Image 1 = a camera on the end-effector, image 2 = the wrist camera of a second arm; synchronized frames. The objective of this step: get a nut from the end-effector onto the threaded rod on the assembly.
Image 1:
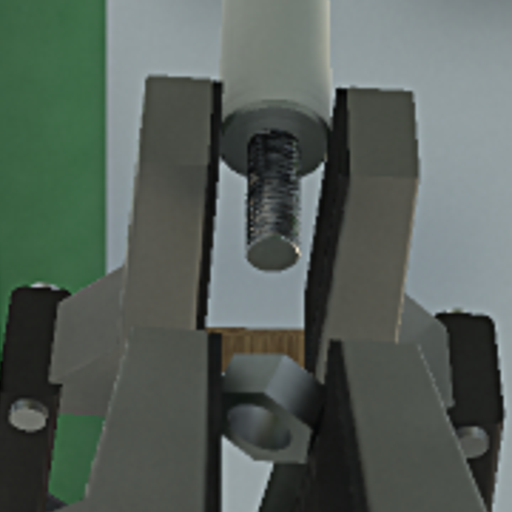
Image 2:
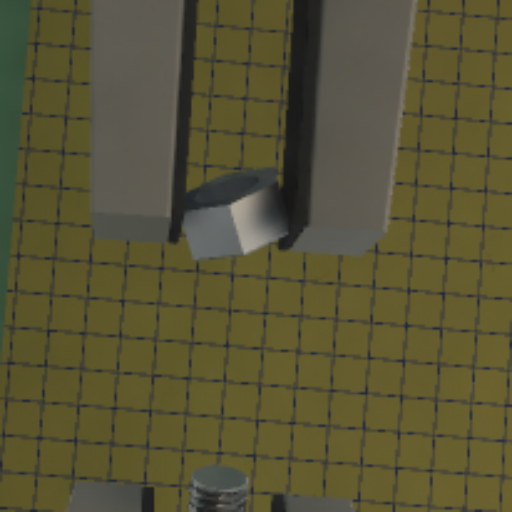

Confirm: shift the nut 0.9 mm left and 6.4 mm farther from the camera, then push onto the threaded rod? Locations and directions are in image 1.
No. Swing the nut's rear end 21° right, pivoting on its leading end. Then make that move, and slide it straight on.
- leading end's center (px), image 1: (280, 387)
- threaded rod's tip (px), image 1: (272, 255)
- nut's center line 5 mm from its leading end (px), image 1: (260, 427)
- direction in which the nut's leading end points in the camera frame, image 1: [0.41, -0.72, 0.56]
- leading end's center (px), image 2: (241, 239)
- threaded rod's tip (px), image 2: (219, 477)
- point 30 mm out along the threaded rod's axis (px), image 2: (249, 175)
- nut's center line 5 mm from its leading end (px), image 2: (227, 189)
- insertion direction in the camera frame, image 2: [-0.06, 0.89, 0.44]
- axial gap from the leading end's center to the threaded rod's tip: 22.3 mm
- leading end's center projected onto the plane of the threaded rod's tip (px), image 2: (221, 449)
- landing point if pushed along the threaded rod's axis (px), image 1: (281, 213)
